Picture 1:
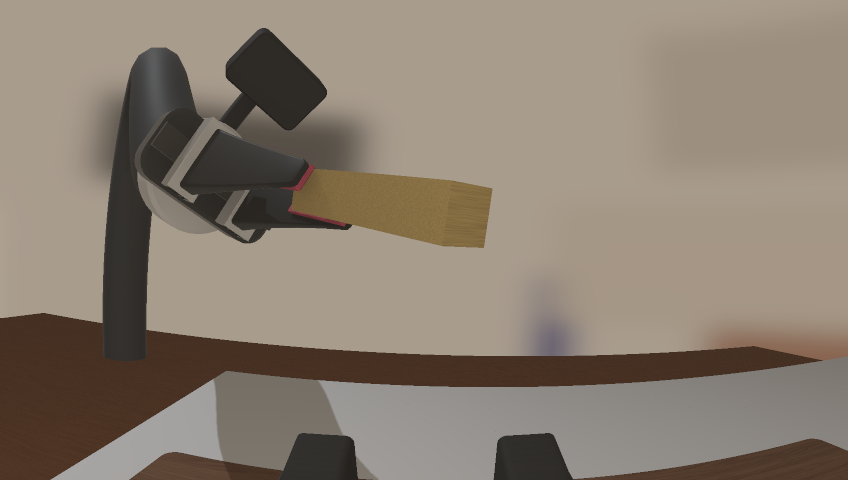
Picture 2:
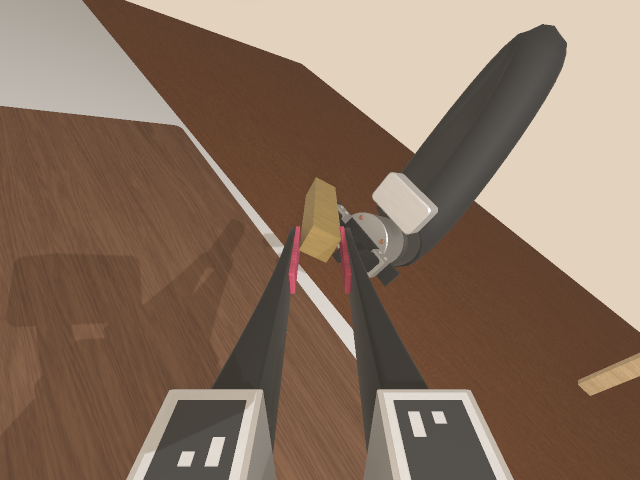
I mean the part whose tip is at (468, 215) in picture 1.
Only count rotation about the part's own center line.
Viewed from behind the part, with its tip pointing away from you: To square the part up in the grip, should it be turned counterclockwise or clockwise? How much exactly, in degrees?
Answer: 28° counterclockwise
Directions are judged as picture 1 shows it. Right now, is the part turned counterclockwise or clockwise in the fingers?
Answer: counterclockwise
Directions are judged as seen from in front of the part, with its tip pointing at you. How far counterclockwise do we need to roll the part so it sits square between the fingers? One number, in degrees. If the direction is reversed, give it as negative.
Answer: -28
